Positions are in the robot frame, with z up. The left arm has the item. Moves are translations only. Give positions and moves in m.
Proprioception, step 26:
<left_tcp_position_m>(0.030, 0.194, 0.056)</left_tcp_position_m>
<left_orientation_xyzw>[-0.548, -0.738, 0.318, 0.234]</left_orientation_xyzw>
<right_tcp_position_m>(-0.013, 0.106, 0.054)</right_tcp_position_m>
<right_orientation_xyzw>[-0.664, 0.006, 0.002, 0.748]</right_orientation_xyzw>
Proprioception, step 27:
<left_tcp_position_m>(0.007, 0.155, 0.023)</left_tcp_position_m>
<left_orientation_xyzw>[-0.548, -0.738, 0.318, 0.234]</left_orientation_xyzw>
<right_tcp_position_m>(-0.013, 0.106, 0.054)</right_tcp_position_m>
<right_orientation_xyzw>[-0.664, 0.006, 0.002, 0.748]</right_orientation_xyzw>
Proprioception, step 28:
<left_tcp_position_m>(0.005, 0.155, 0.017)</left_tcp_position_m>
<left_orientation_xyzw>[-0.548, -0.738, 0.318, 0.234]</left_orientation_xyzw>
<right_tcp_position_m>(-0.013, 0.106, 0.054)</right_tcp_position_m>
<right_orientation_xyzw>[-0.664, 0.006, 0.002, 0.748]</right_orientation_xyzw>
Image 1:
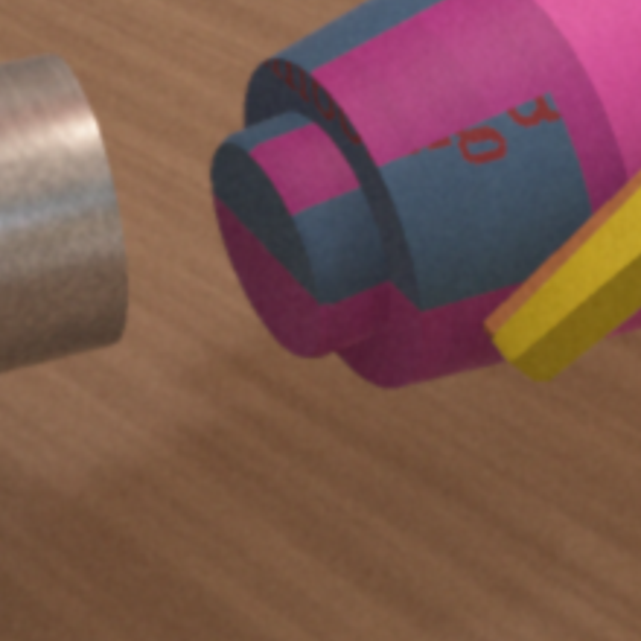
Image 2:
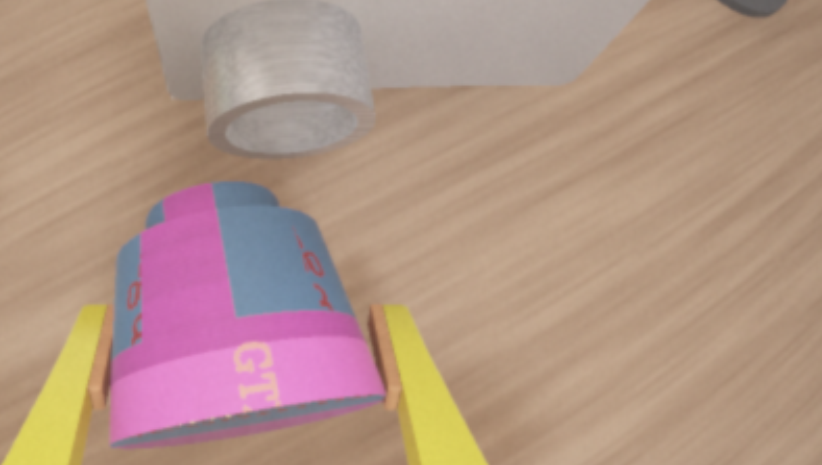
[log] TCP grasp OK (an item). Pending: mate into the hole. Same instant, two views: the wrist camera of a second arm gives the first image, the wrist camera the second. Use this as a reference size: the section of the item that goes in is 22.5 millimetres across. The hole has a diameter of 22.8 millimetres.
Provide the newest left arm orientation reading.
[-0.548, -0.738, 0.318, 0.234]

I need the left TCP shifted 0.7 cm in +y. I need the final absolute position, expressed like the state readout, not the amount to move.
(0.005, 0.162, 0.017)
